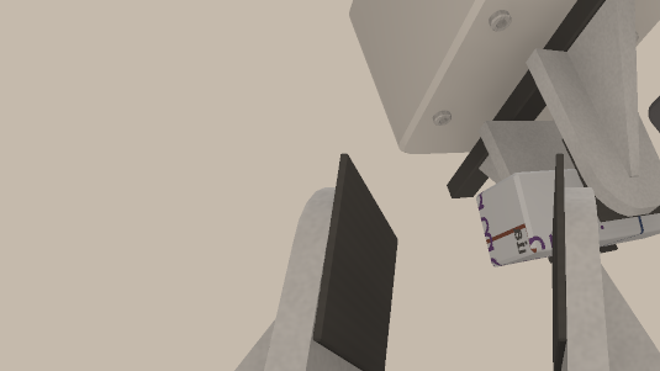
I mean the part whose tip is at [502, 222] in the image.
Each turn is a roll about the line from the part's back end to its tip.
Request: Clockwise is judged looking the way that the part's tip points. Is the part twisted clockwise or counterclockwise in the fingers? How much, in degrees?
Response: counterclockwise, 15 deg

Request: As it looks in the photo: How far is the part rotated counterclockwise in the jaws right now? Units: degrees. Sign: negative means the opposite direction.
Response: -15

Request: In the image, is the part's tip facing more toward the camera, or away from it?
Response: toward
